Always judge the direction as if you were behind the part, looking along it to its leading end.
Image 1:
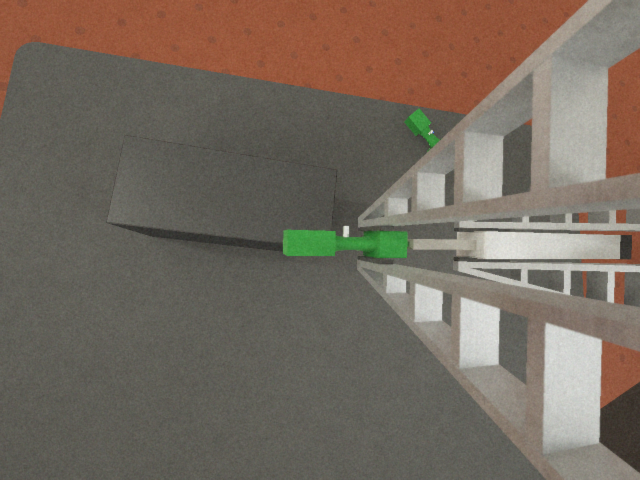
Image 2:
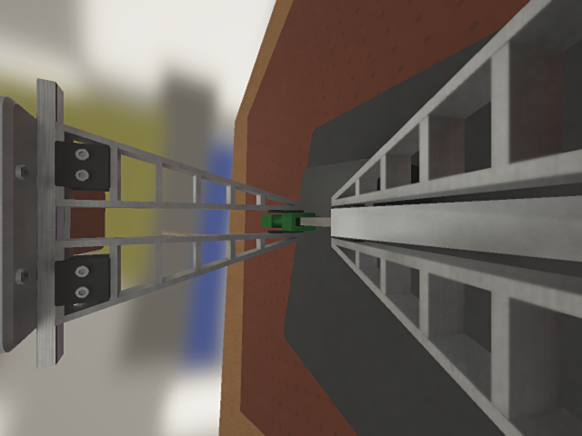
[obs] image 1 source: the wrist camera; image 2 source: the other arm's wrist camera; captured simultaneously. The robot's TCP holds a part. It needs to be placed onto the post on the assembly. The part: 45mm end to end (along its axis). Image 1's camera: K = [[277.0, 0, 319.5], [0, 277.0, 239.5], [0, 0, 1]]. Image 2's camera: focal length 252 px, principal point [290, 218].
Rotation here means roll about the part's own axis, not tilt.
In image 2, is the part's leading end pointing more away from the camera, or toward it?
toward
